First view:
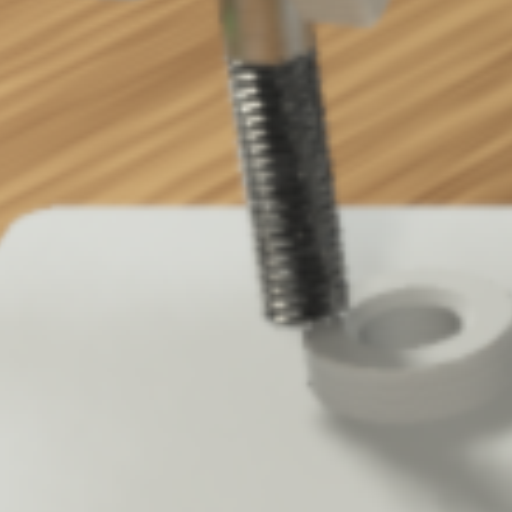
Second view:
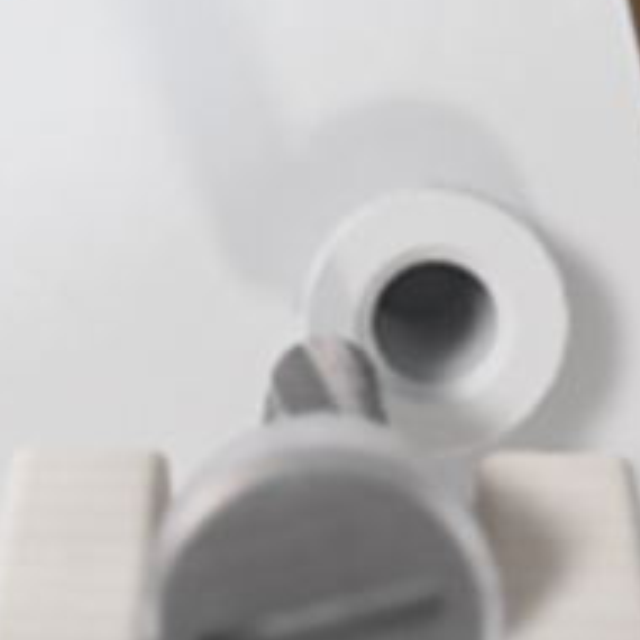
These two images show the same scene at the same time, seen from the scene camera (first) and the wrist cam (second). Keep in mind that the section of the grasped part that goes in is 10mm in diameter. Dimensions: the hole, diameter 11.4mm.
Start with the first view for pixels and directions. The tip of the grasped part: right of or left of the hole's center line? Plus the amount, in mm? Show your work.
Tip at (305, 309), hole at (409, 317)
Gap along the axis ≈ 2.2 mm
Pushed straight in, it lands at (308, 327)
Its miss has a component of 101.9 px left
Scale that way ≈ 9.25 px/mm
Offset = 101.9 / 9.25 = 11.0 mm
=> Left, 11.0 mm
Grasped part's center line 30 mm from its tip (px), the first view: (271, 55)
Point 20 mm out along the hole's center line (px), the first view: (389, 150)
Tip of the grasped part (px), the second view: (324, 389)
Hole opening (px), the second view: (435, 325)
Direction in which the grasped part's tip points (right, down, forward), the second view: [0.00, -0.21, 0.98]
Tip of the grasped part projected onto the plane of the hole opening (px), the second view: (325, 384)
